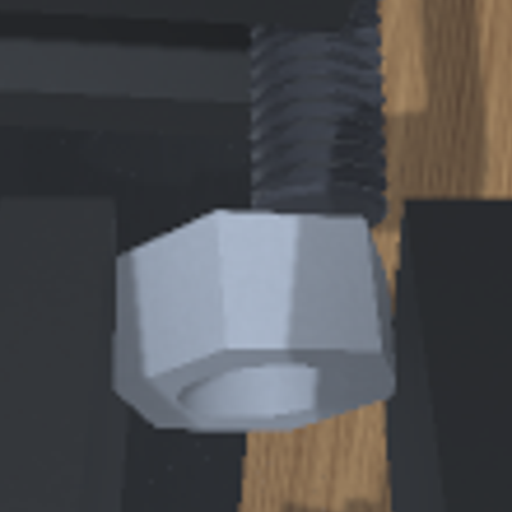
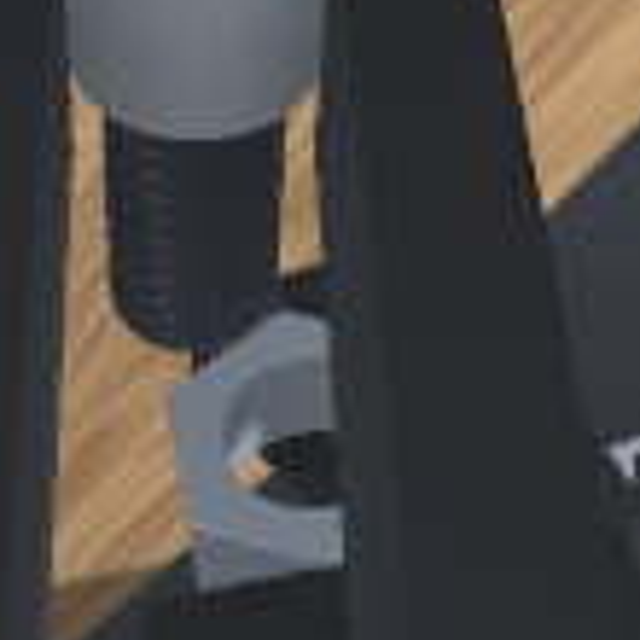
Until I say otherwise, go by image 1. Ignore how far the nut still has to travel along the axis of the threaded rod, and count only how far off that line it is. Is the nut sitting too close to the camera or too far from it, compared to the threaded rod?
Too close
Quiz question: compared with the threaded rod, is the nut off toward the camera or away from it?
Toward it
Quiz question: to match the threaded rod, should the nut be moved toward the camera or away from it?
Away from it
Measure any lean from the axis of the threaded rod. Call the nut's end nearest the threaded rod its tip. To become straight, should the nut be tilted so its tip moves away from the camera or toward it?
It should be tilted so its tip moves toward the camera.
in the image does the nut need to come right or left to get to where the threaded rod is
right
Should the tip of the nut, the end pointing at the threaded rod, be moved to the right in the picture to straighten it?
Yes
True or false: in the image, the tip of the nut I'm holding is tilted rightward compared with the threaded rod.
False
